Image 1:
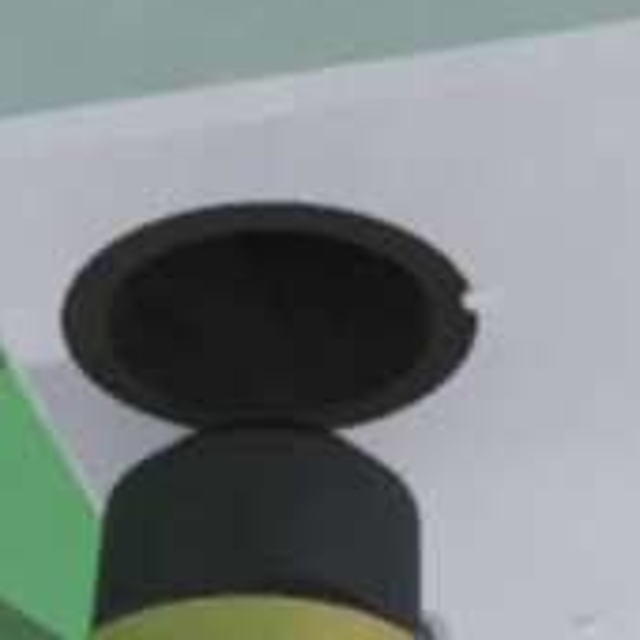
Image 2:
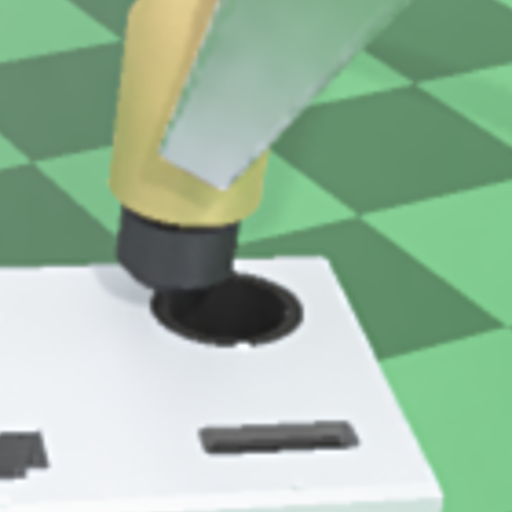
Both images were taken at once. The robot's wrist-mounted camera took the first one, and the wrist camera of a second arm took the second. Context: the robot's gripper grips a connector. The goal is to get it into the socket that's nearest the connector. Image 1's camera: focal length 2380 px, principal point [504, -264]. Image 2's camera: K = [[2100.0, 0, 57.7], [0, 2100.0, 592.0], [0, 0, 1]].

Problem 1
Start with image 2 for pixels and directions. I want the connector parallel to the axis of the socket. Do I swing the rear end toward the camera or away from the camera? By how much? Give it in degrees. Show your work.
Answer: Tip at [172, 275]
30 mm back along its center line: [199, 87]
If it were straight, that would be at [185, 87]
The difference has a component of 1.6 px away from the camera
At about 2.89 px/mm, that's 1.6 / 2.89 = 0.6 mm
Its rear end leans asin(0.6 / 30) = 1° that way, so its tip points toward the camera
So: Toward, 1°
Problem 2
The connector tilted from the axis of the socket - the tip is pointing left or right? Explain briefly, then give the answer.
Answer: Tip at [172, 275]
30 mm back along its center line: [199, 87]
If it were straight, that would be at [185, 87]
The difference has a component of 13.8 px right
At about 7.03 px/mm, that's 13.8 / 7.03 = 2.0 mm
Its rear end leans asin(2.0 / 30) = 4° that way, so its tip points left
So: Left
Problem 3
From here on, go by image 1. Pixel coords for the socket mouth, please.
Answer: [270, 325]
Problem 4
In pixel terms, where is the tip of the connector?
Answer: [264, 481]
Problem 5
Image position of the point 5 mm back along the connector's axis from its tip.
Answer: [260, 559]
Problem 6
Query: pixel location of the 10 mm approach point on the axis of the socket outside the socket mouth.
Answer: [266, 486]
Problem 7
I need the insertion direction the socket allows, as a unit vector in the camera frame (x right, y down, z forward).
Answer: [-0.05, -0.68, 0.73]
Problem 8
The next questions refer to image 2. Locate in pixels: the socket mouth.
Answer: [226, 308]
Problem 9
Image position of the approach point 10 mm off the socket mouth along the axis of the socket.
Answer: [232, 249]
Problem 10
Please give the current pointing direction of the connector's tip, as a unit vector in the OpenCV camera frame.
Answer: [-0.10, 0.80, 0.59]
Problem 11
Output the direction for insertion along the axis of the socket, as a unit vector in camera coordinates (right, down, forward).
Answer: [-0.03, 0.80, 0.60]
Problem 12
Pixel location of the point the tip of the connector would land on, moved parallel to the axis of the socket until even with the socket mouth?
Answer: [170, 302]
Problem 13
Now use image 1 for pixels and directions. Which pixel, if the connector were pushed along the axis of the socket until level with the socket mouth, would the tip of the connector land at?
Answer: [266, 408]
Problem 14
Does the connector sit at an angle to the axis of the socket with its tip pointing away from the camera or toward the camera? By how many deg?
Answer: Away, 4°
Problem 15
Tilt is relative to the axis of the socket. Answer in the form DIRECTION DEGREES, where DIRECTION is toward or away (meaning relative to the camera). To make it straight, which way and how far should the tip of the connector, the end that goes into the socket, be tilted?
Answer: toward 4
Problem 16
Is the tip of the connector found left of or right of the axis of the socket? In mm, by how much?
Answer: Left, 0.1 mm
